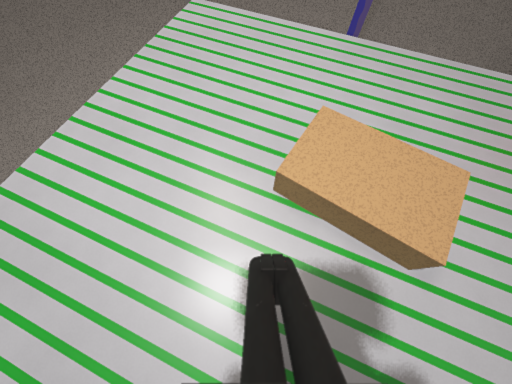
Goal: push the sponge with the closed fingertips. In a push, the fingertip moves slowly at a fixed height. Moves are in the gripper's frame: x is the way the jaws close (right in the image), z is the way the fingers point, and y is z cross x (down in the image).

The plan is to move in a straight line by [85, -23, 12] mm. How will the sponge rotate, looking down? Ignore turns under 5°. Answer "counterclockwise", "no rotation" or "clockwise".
counterclockwise

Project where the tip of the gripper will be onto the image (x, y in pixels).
[400, 227]

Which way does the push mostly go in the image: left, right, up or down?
right

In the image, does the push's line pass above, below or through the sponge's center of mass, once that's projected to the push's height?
Below it
